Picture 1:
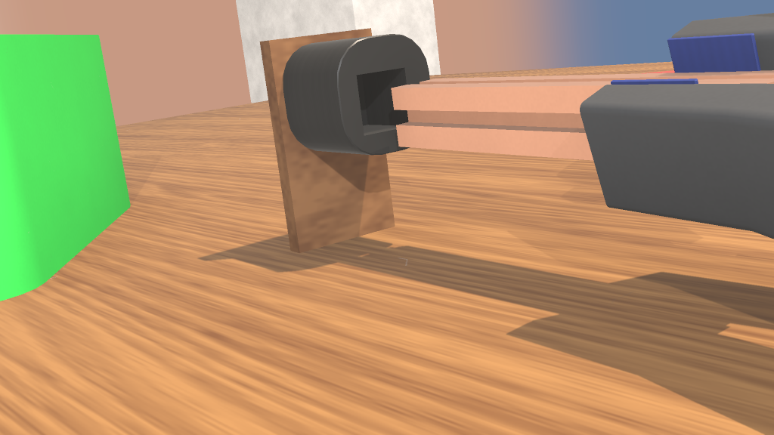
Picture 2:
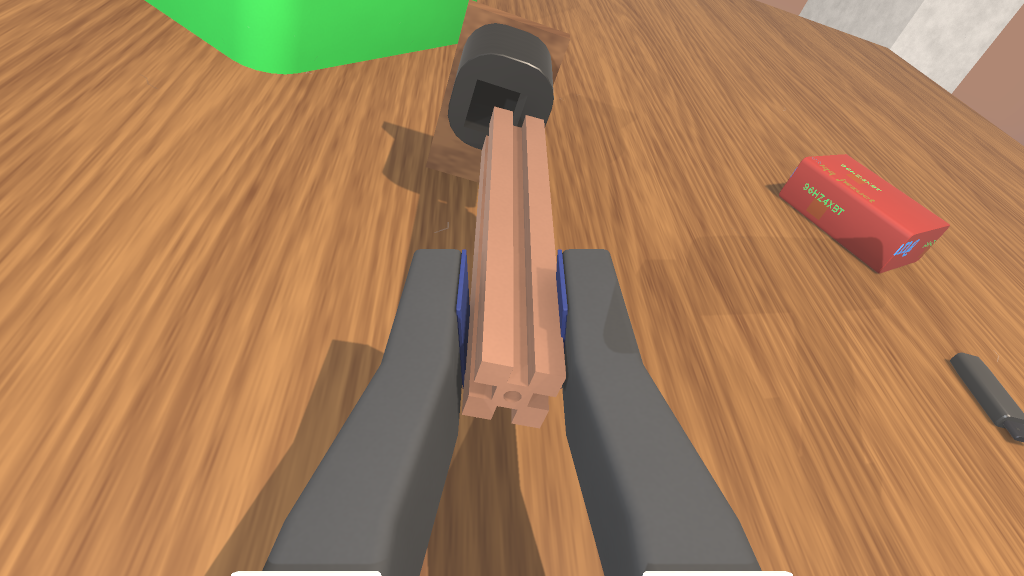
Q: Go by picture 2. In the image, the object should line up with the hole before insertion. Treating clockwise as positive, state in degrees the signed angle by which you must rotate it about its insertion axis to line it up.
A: +2°

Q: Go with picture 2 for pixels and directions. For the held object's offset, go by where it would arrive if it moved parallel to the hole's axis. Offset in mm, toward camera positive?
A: -5 mm

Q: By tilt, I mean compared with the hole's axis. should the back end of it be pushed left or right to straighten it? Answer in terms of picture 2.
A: left

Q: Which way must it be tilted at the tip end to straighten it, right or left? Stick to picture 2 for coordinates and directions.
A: right

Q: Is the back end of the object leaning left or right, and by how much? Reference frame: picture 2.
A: Right, 2°

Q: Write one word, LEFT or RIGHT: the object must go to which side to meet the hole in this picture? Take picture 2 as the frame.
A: LEFT

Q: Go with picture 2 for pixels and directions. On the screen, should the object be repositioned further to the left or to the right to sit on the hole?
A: It should be repositioned further to the left.

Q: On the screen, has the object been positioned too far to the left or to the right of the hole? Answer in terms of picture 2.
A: It has been positioned too far to the right.

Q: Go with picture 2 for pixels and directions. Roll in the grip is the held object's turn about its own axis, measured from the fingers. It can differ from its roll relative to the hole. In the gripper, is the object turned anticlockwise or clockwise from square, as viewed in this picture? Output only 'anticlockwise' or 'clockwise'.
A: clockwise

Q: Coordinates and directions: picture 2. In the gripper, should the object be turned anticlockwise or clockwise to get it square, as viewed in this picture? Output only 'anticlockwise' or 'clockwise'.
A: anticlockwise

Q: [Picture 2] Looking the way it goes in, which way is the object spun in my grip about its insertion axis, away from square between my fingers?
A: Clockwise
